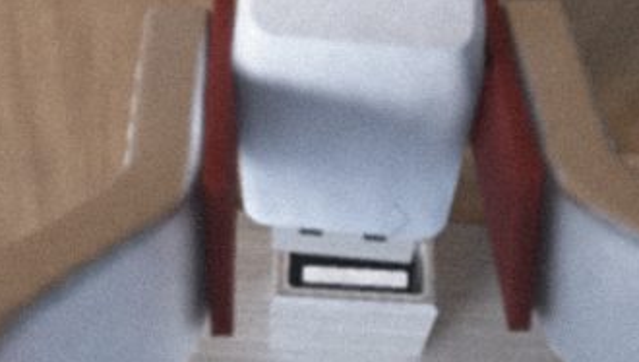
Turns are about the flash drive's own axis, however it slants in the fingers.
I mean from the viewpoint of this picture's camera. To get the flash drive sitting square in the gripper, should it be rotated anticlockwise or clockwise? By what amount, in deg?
7 degrees anticlockwise
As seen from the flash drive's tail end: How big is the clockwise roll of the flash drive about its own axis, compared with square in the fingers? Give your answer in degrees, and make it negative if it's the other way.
7
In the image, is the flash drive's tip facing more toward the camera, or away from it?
away
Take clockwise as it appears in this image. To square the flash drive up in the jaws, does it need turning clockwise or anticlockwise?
anticlockwise
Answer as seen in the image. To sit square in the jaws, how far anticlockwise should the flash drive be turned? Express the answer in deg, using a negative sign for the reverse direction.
7
